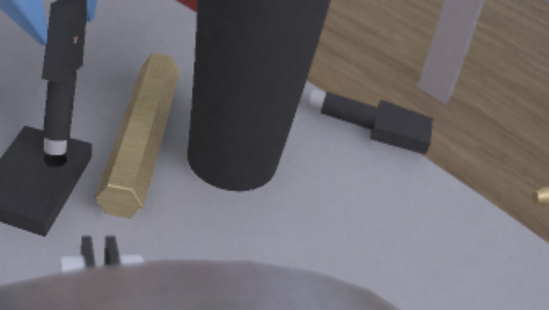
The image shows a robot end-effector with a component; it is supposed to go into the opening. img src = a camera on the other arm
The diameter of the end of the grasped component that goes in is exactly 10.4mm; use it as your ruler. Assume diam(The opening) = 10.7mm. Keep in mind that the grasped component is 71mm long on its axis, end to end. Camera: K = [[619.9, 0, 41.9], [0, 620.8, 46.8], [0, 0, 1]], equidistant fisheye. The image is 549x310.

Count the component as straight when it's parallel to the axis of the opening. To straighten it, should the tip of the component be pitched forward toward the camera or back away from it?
The tip should be pitched back away from the camera.
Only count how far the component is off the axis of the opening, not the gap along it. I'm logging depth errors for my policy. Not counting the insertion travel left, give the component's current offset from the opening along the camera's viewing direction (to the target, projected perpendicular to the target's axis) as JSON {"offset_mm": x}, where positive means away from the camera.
{"offset_mm": 3.2}
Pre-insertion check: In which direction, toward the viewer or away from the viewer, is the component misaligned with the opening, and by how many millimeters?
Away from the viewer, 3.2 mm
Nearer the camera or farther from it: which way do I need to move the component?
Nearer the camera.
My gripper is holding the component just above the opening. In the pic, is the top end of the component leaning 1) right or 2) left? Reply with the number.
1
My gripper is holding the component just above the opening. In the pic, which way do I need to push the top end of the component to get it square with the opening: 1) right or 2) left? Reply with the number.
2
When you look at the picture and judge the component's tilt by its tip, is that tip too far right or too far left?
The tip is too far left.
